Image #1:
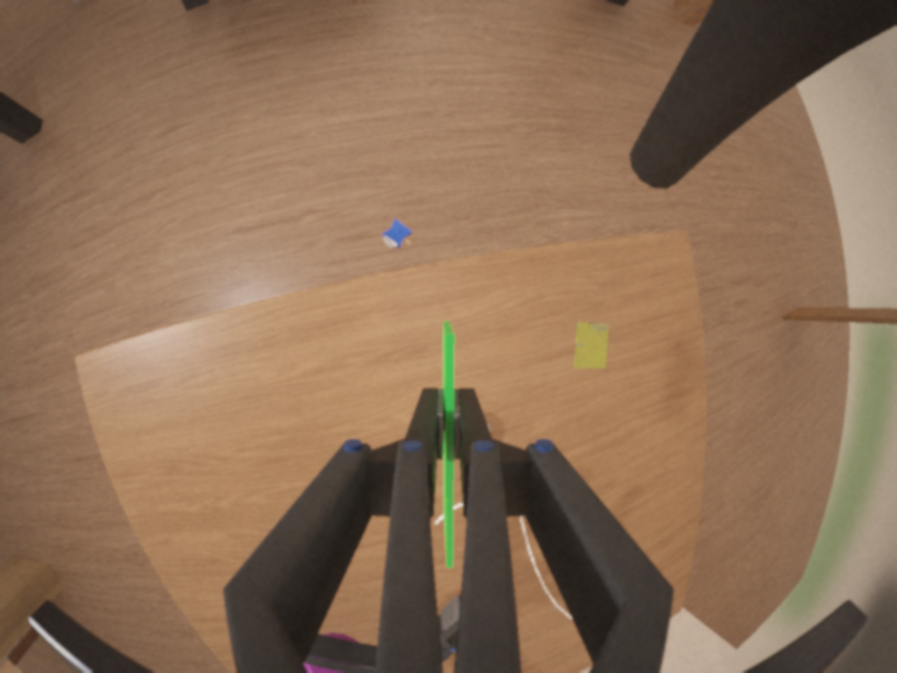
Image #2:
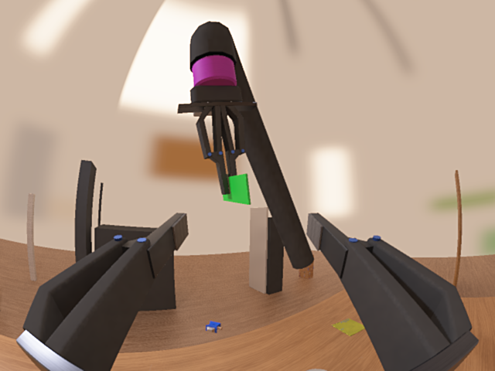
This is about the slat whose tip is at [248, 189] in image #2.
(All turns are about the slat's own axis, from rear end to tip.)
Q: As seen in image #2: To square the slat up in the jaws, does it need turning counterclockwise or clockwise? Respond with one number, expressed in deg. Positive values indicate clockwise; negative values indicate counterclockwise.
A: -2
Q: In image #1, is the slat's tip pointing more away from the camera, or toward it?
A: away
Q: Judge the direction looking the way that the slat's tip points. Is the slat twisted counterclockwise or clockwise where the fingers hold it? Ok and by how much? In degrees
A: counterclockwise, 2°
